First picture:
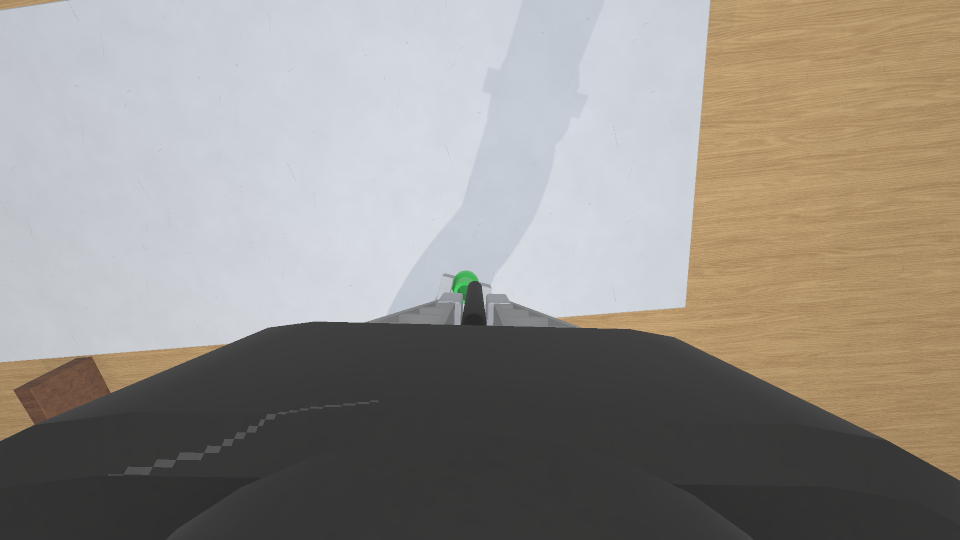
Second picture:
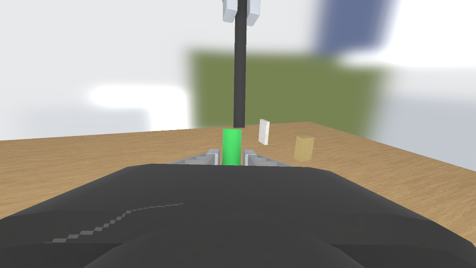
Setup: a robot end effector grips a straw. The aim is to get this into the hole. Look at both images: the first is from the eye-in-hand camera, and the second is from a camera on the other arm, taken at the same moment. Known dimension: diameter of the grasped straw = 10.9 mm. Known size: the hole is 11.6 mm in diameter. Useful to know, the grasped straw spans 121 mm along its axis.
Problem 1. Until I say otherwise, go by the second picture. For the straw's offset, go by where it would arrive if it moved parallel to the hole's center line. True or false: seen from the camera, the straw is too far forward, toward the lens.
False
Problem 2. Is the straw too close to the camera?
No.
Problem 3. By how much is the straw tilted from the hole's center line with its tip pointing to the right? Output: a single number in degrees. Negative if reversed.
1
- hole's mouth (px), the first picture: (464, 292)
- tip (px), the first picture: (474, 287)
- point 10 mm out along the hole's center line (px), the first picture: (464, 294)
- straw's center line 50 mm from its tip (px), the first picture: (474, 298)
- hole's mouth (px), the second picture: (232, 128)
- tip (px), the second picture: (239, 127)
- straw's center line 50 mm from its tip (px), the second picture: (239, 74)
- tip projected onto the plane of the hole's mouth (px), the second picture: (239, 129)
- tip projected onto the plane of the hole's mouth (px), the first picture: (474, 287)
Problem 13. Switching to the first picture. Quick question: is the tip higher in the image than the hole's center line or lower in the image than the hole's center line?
higher
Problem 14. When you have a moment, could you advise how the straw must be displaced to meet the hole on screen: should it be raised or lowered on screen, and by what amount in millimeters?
Lowered, 4 mm
